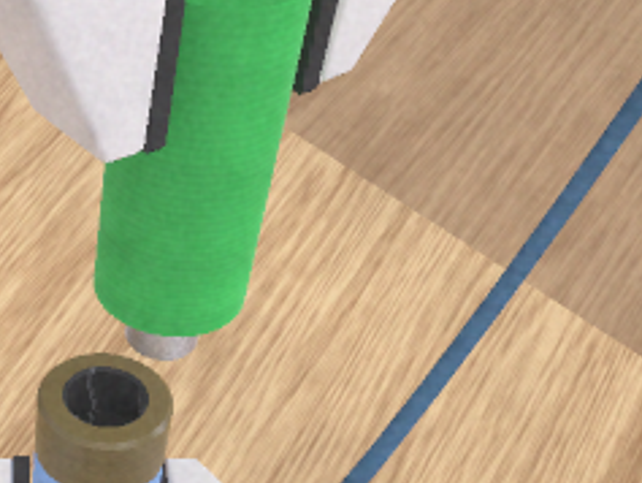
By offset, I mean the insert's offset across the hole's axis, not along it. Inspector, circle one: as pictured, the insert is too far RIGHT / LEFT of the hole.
Right

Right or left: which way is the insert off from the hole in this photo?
It's off to the right.
